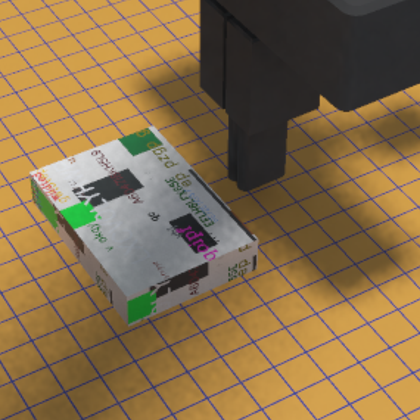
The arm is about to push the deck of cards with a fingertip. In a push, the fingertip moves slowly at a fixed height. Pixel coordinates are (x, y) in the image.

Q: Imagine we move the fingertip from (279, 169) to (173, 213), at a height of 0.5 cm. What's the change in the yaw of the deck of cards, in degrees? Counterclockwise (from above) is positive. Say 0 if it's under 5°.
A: 0
